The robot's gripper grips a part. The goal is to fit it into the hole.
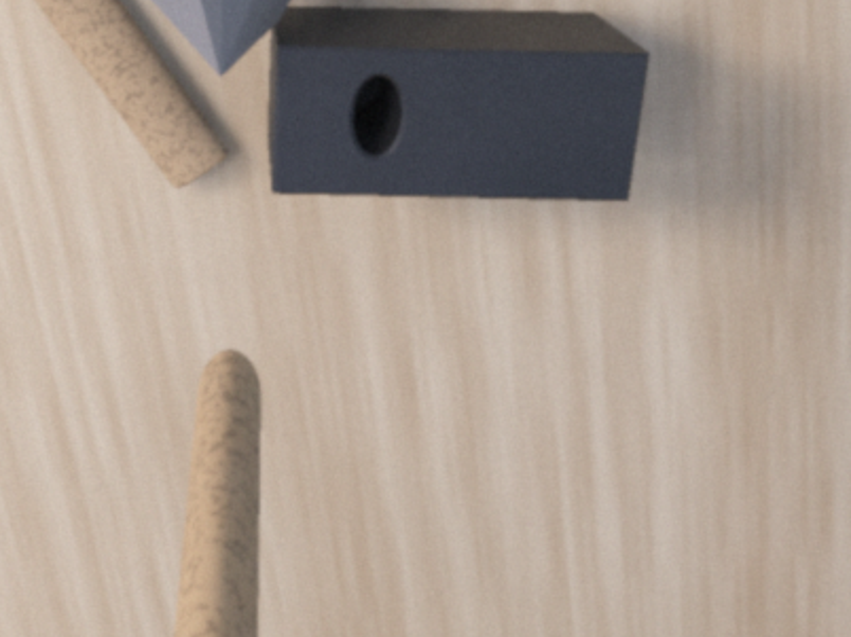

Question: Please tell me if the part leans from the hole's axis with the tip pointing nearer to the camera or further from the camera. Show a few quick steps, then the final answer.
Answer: If it were straight, the part would be seen about 29° from end-on
It's seen about 32° from end-on
Its rear end leans 32 - 29 = 3° further from the camera, so its tip points nearer to the camera
So: Nearer

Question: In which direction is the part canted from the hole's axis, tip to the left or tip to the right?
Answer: Right

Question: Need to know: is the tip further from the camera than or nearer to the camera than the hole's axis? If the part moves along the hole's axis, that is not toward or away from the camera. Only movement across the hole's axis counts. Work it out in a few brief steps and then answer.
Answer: Tip at (229, 395), hole at (377, 117)
Gap along the axis ≈ 90.1 mm
Pushed straight in, it lands at (231, 196)
Its miss has a component of 53.5 px further from the camera
Scale that way ≈ 4.42 px/mm
Offset = 53.5 / 4.42 = 12.1 mm
So: Further

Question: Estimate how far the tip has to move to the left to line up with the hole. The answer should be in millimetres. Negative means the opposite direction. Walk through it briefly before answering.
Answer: Tip at (229, 395), hole at (377, 117)
Gap along the axis ≈ 90.1 mm
Pushed straight in, it lands at (231, 196)
Its miss has a component of 156.7 px to the left
Scale that way ≈ 4.66 px/mm
Offset = 156.7 / 4.66 = 33.6 mm
So: -33.6

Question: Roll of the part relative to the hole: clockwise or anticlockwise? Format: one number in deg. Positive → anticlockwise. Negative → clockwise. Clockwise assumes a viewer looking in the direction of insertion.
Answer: 0

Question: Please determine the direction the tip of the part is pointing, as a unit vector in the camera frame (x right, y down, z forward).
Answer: [0.04, -0.42, 0.91]

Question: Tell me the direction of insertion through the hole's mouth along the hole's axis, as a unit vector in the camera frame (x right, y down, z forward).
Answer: [0.02, -0.35, 0.93]

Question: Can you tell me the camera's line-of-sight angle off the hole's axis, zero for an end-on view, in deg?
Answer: 17°

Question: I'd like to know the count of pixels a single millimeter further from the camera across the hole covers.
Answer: 4.5
